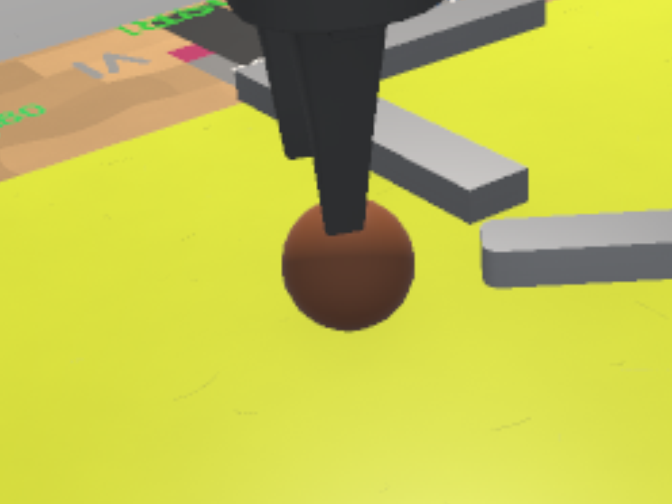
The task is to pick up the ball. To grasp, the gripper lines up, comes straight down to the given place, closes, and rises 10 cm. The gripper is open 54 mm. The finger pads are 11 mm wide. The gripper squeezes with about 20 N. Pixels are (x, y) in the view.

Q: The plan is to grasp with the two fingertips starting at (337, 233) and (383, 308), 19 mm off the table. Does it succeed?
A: Yes.
